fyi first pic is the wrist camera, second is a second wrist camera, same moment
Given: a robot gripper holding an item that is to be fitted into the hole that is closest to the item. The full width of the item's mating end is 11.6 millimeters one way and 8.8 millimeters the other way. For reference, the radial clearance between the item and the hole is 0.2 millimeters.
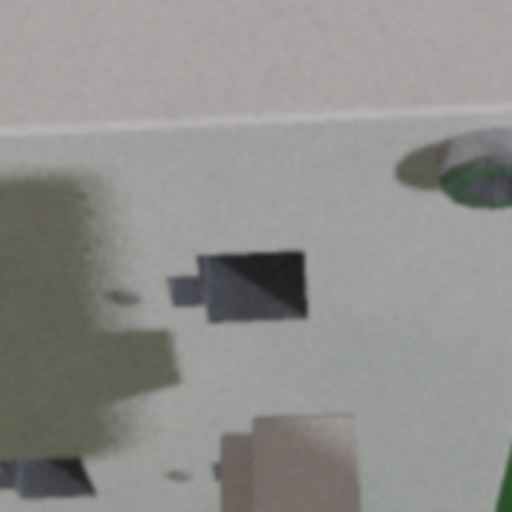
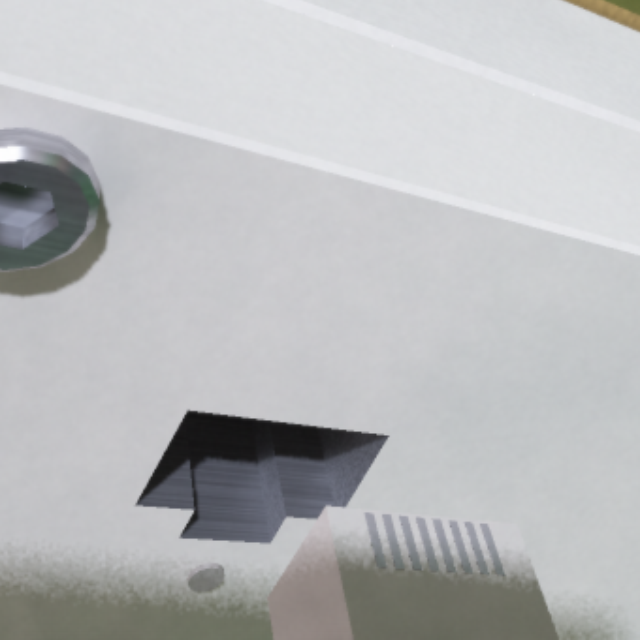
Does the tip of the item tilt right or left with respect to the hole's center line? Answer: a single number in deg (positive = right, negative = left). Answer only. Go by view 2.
0
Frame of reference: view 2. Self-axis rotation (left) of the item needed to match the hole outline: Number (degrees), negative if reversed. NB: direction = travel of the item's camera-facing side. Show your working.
Across its tip, its midline runs from (295, 548) to (487, 561)
Matched to the hole, that would run from (294, 549) to (488, 560)
So it's rolled about 1° right
So: 1
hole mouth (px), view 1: (254, 288)
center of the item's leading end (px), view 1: (305, 441)
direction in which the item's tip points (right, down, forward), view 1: [-0.02, -0.80, 0.60]
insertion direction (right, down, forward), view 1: [-0.03, -0.80, 0.60]
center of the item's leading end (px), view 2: (396, 555)
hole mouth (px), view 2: (267, 469)
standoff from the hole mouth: 8.7 mm
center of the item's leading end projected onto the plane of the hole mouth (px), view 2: (366, 440)
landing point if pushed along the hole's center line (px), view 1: (299, 313)
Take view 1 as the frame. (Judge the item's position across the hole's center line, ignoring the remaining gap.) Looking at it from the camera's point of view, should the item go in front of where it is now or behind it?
front
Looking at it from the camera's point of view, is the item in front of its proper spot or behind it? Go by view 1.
behind
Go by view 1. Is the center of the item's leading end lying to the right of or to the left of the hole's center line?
right
